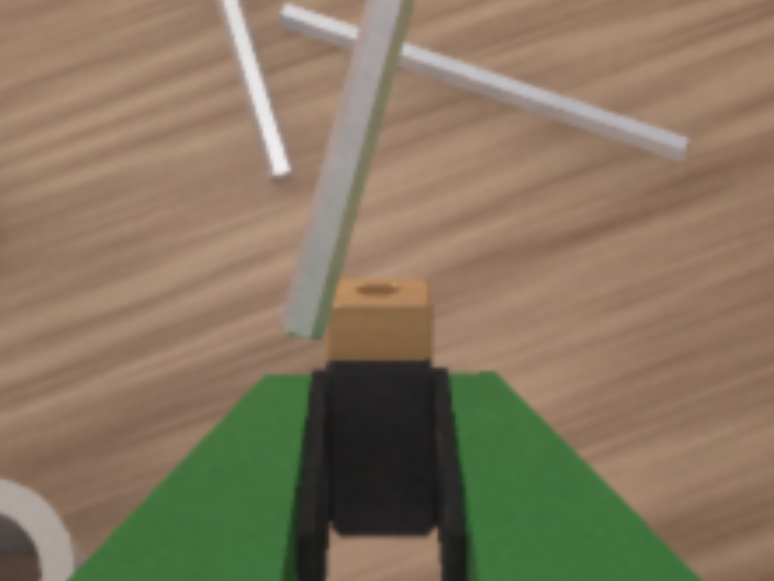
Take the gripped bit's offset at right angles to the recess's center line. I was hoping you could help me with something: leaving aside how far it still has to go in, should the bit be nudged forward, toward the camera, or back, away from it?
back
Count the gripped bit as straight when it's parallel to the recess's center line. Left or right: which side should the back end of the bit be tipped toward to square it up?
Left
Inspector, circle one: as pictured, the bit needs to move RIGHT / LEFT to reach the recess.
Right
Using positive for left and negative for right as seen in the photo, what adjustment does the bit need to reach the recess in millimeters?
-7 mm
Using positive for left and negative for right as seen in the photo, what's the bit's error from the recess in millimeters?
+7 mm
